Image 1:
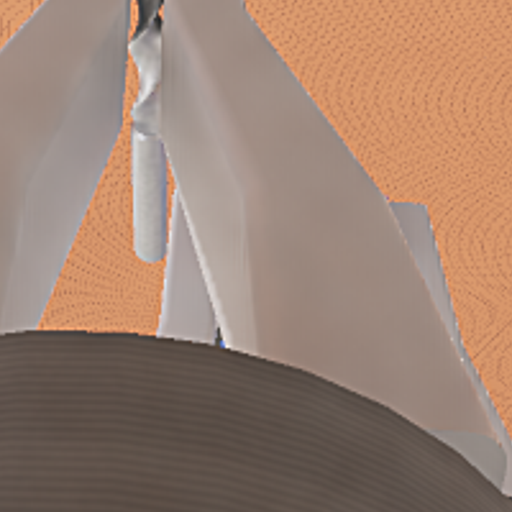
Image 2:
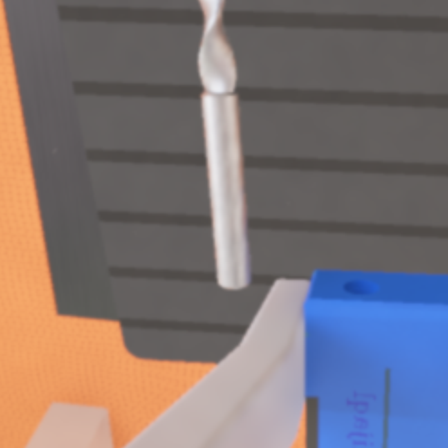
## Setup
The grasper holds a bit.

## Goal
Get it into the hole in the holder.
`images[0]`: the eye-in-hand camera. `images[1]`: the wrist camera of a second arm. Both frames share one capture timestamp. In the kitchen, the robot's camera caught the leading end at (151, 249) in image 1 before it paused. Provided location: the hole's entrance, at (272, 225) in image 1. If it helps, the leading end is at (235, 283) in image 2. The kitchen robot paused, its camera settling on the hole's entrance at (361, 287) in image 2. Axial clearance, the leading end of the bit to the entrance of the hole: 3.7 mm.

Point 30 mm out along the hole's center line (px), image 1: (290, 123)
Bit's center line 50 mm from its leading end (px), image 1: (148, 56)
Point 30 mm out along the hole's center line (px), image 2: (364, 131)
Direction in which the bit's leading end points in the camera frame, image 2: [0.02, 0.93, 0.37]
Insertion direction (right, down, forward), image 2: [-0.01, 0.92, 0.39]
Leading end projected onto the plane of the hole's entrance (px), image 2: (236, 302)
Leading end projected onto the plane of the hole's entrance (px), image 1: (150, 260)
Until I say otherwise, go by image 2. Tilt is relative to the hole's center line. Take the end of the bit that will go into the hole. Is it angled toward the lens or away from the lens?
Toward the lens
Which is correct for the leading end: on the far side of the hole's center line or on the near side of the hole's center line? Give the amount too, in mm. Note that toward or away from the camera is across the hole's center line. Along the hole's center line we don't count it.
Near side, 5.9 mm
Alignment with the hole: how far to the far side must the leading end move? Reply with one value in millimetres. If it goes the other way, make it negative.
5.9
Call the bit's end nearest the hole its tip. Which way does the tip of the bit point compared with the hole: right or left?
Right
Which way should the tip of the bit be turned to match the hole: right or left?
Left
